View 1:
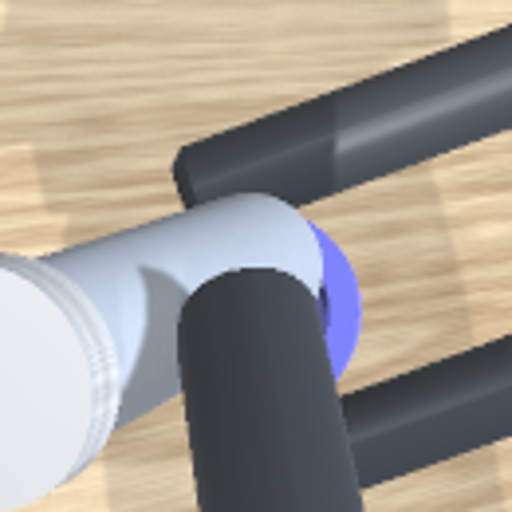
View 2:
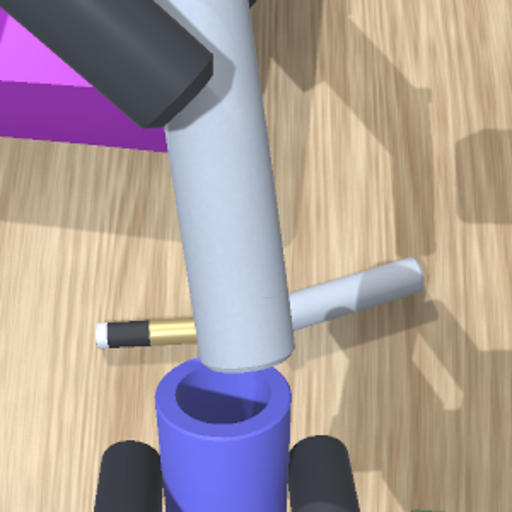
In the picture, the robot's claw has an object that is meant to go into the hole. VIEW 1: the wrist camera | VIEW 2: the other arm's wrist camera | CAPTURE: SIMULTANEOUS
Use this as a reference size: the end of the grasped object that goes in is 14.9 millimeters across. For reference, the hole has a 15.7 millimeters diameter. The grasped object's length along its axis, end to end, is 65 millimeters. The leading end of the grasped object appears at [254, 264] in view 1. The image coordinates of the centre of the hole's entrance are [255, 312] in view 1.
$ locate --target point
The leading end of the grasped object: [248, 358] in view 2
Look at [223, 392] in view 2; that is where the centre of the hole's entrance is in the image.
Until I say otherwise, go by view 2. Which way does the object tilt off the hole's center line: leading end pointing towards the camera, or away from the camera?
towards
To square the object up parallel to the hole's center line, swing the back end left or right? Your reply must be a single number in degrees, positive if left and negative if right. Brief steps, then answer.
Leading end at [248, 358]
50 mm back along its center line: [201, 33]
If it were straight, that would be at [244, 39]
The difference has a component of 43.5 px left
At about 7.35 px/mm, that's 43.5 / 7.35 = 5.9 mm
Its back end leans asin(5.9 / 50) = 7° that way, so its leading end points right
Final answer: -7
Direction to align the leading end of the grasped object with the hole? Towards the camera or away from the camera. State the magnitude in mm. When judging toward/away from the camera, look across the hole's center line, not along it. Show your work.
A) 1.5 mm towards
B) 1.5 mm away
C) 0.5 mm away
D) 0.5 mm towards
Leading end at [248, 358], hole at [223, 392]
Gap along the axis ≈ 8.1 mm
Pushed straight in, it lands at [248, 398]
Its miss has a component of 5.7 px towards the camera
Scale that way ≈ 3.9 px/mm
Offset = 5.7 / 3.9 = 1.5 mm
Final answer: B
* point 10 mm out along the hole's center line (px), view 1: [252, 306]
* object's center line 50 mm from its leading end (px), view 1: [58, 351]
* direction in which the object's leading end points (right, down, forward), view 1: [0.43, -0.02, 0.90]
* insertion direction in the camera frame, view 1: [0.16, 0.21, 0.96]
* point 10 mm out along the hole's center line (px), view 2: [221, 343]
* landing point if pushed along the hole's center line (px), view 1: [256, 271]
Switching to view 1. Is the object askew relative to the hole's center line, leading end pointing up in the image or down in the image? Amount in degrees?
up, 12°
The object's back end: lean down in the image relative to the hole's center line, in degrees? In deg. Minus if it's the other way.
12
